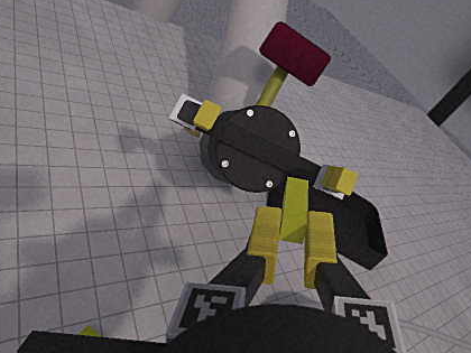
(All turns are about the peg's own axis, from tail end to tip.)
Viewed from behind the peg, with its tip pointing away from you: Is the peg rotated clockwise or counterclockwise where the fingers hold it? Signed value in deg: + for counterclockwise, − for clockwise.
-6
